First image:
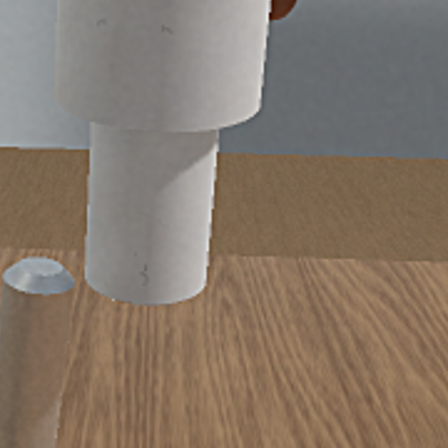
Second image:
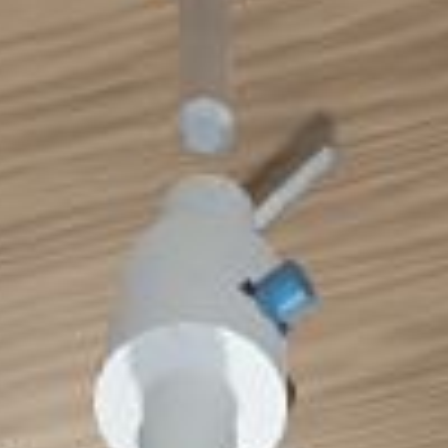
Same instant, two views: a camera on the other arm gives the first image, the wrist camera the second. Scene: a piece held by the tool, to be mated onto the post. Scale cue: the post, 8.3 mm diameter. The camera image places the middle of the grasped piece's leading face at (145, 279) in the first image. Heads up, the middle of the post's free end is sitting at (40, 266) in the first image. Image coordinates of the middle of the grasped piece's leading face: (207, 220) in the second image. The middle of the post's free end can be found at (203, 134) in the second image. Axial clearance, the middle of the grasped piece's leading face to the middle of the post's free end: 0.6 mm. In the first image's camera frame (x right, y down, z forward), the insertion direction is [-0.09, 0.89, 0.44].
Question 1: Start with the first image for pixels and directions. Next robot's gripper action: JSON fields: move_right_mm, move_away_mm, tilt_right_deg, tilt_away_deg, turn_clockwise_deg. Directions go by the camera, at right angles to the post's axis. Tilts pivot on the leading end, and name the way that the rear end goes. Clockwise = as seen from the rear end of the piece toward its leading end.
{"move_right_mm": -11.9, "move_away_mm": 1.6, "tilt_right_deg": 4, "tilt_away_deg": 2, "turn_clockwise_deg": 0}
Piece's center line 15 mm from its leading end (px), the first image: (153, 153)
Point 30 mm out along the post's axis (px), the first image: (67, 3)
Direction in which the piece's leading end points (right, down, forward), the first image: [-0.02, 0.89, 0.46]
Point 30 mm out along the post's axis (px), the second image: (203, 250)
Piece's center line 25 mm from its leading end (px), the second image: (199, 307)
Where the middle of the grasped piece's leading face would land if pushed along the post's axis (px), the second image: (207, 217)
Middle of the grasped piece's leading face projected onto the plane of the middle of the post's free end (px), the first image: (144, 284)
